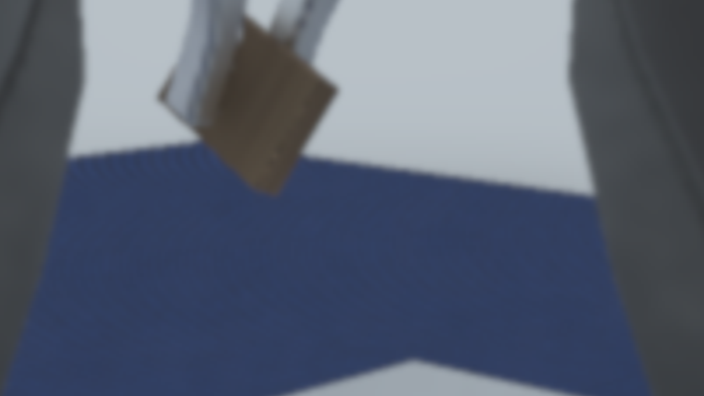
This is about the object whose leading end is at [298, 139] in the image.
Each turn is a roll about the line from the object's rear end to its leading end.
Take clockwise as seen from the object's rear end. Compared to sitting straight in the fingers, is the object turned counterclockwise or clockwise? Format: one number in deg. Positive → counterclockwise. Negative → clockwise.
19

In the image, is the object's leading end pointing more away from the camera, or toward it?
Toward
